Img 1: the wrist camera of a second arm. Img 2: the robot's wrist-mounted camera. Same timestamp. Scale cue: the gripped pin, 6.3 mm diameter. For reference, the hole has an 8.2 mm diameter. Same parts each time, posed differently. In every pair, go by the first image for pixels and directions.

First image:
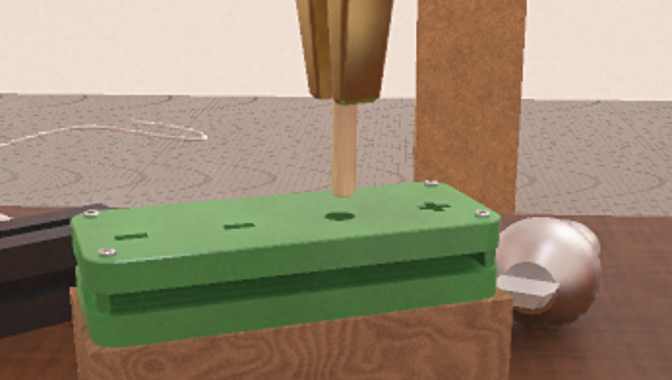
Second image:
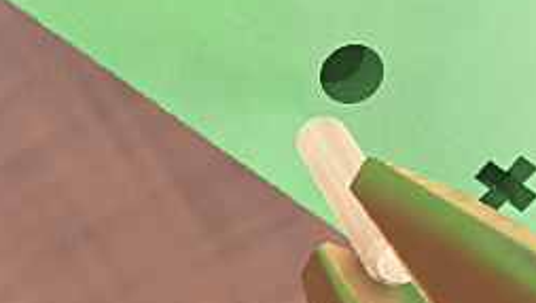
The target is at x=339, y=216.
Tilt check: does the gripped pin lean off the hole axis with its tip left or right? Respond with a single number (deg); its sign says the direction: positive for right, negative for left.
-1
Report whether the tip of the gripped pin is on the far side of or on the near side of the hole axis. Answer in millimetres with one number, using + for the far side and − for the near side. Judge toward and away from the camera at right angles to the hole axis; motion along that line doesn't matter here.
-7.9
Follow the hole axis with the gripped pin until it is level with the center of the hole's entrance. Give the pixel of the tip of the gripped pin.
x=343, y=224

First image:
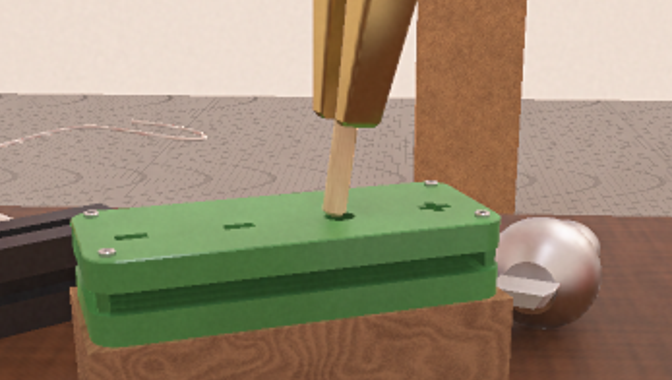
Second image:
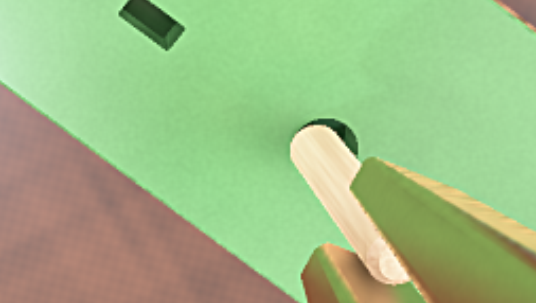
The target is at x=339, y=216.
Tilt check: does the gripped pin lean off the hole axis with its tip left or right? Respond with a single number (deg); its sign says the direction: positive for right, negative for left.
-8
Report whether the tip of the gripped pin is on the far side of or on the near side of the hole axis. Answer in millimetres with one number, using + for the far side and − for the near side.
-0.9
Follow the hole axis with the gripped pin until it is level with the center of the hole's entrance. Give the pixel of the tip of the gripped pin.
x=333, y=217

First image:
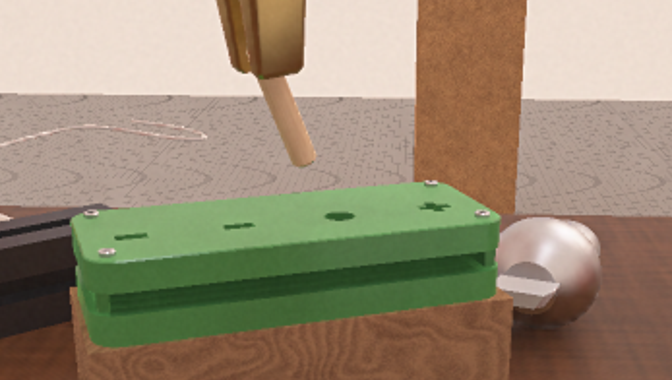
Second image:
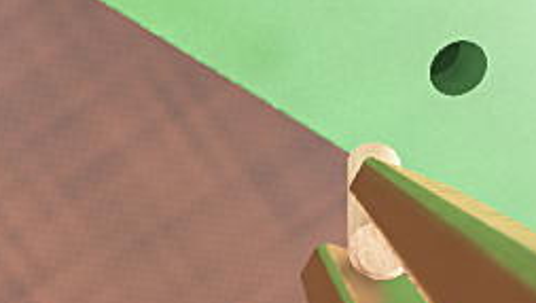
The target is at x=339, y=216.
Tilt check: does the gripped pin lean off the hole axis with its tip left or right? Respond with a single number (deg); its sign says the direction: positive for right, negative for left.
19
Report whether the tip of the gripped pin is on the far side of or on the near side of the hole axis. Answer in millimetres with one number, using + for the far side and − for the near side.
-18.4
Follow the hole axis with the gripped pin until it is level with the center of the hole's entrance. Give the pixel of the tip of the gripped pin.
x=306, y=237

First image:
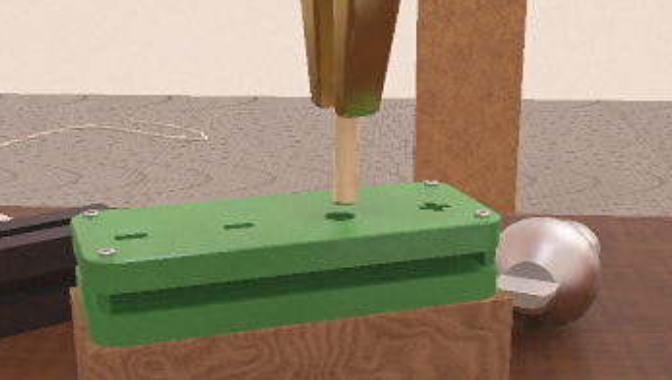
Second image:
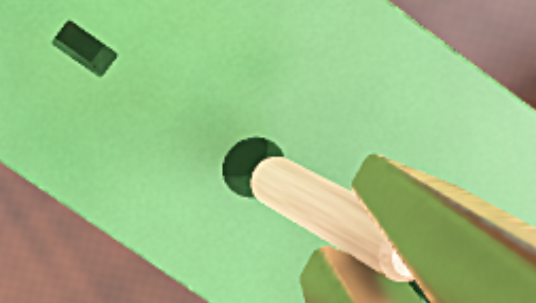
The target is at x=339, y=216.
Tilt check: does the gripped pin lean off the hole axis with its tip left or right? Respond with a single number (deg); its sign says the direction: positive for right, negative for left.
-2
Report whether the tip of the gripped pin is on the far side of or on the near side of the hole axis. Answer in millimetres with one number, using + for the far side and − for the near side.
0.8
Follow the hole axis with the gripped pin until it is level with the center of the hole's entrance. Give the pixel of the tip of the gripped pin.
x=344, y=215

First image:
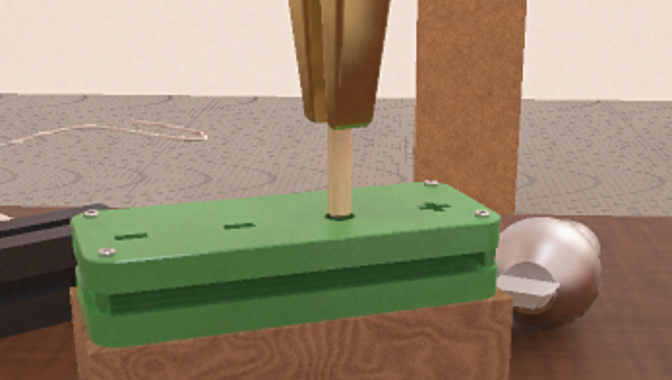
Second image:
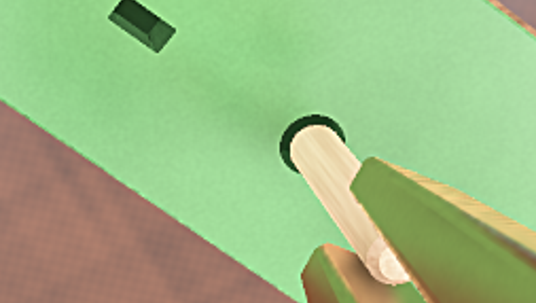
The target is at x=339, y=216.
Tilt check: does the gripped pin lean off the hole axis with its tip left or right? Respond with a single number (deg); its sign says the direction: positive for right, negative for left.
0
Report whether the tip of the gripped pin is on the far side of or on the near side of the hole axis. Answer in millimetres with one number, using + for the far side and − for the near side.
0.0
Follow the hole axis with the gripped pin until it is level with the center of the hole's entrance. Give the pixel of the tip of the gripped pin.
x=339, y=216

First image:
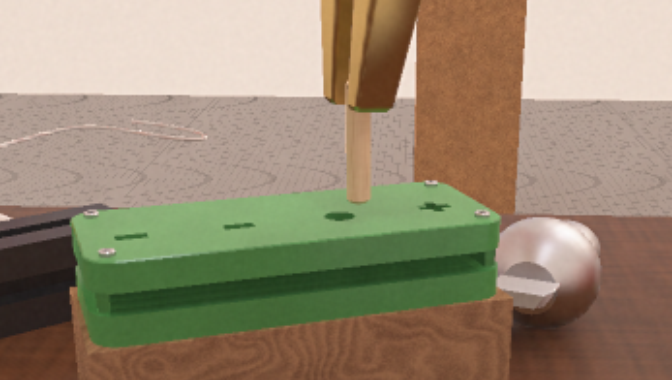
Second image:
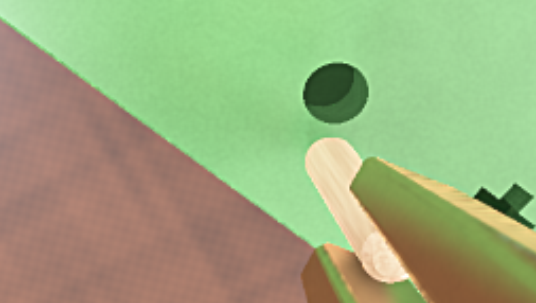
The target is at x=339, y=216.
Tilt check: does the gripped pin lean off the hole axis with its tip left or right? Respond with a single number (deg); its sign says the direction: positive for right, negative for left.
0
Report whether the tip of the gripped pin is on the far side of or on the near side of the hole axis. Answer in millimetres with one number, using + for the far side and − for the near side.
-5.2
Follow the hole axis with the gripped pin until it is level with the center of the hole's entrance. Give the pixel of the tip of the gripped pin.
x=358, y=221
